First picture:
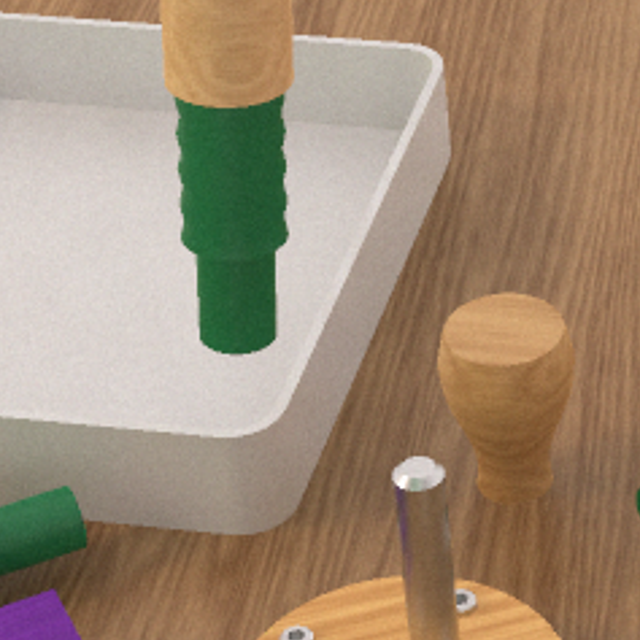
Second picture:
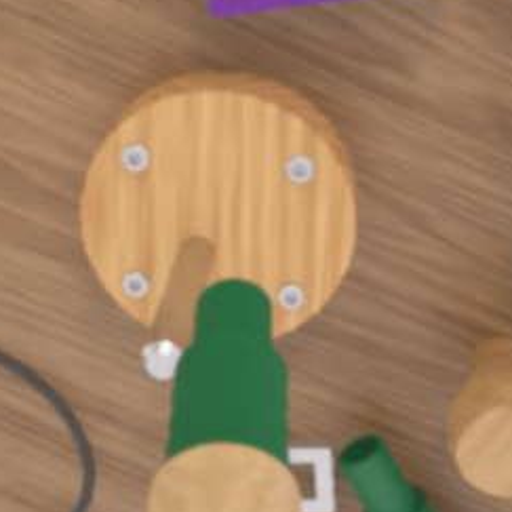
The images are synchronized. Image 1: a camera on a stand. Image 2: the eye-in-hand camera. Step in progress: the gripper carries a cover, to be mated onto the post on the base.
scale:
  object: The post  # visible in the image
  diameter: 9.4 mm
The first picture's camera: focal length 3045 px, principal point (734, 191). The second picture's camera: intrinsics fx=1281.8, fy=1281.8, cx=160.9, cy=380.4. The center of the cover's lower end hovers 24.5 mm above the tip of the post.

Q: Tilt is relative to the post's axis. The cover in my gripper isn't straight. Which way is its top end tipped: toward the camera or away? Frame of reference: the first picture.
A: Away from the camera.

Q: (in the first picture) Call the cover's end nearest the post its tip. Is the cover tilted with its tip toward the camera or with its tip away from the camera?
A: It's tilted 6° with its tip toward the camera.

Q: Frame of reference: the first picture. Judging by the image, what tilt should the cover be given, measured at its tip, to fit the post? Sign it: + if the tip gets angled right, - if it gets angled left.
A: 5°

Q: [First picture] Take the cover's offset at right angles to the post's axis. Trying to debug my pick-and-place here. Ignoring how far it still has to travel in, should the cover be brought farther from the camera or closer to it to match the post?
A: Closer

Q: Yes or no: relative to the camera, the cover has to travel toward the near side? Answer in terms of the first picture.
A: Yes

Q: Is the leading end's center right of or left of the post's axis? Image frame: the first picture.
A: Left
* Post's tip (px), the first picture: (417, 467)
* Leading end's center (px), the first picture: (238, 335)
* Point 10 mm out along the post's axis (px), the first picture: (413, 423)
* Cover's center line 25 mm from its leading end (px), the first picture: (234, 211)
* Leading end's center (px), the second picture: (234, 310)
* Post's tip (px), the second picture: (161, 366)
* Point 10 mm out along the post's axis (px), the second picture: (153, 391)
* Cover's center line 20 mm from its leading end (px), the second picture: (231, 377)
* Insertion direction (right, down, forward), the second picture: [0.16, -0.50, 0.85]
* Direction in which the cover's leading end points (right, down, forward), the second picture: [0.07, -0.59, 0.81]
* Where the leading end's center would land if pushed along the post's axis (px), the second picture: (248, 251)
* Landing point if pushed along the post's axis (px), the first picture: (253, 443)
